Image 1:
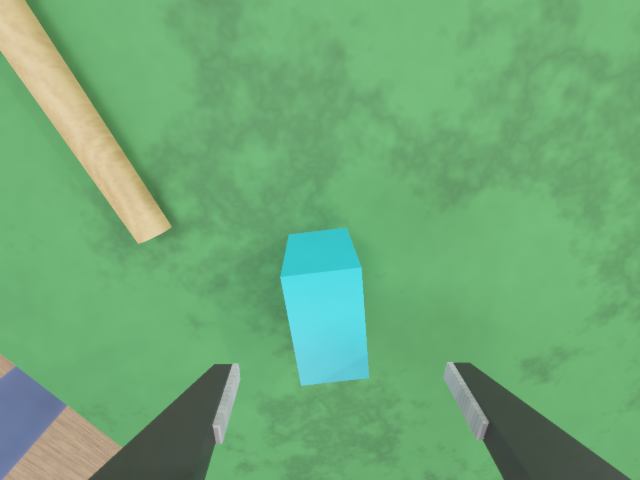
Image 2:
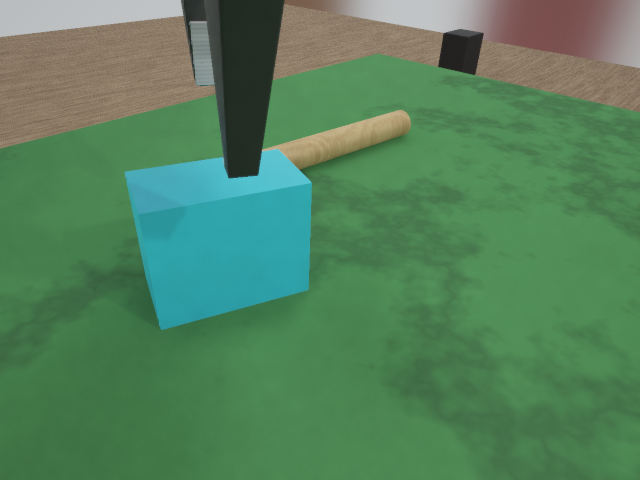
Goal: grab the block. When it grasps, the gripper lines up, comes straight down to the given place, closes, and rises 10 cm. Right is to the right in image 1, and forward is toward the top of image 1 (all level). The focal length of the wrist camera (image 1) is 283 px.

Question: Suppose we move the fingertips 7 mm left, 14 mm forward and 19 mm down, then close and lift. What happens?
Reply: The fingers miss it, and close on air.

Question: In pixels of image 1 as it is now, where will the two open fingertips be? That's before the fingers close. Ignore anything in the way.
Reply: [229, 310] and [414, 310]

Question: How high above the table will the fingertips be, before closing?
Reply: 59 mm

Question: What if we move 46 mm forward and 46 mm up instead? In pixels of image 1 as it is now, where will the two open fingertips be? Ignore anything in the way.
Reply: [151, 381] and [595, 378]

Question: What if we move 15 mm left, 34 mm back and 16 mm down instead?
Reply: [223, 400] and [389, 398]
